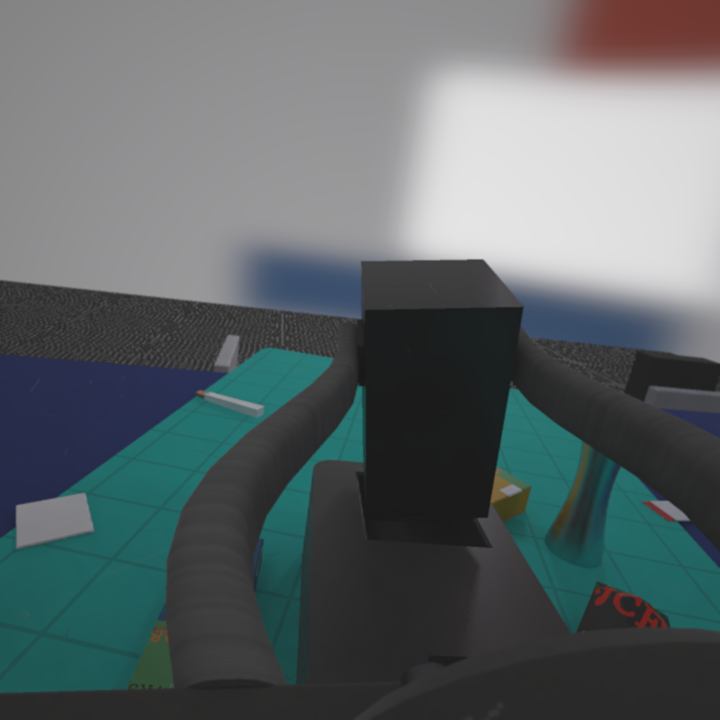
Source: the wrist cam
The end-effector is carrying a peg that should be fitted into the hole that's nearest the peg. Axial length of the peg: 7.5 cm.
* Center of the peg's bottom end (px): [418, 476]
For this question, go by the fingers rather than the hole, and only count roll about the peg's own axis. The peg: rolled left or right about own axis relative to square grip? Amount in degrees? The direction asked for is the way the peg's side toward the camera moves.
0°
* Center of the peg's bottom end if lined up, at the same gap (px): [421, 481]
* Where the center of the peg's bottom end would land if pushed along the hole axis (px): [414, 500]
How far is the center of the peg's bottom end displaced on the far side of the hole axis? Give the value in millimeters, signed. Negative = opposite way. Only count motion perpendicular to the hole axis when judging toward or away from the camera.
3.4
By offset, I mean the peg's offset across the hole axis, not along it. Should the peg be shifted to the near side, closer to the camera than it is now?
Yes
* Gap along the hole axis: 9.8 mm
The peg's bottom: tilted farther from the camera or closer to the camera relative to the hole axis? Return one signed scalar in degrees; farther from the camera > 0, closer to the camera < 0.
15
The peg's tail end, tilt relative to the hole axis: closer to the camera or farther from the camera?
Closer
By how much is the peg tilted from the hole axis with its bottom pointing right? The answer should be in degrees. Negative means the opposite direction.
5
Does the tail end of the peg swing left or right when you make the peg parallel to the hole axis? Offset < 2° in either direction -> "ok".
Right
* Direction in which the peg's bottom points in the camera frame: [0.01, 0.88, 0.48]
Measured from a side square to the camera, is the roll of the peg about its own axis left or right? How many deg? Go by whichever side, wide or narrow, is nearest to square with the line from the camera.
10° right
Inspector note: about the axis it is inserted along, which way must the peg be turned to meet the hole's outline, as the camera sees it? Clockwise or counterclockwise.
counterclockwise
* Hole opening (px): [416, 505]
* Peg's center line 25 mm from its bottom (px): [422, 420]
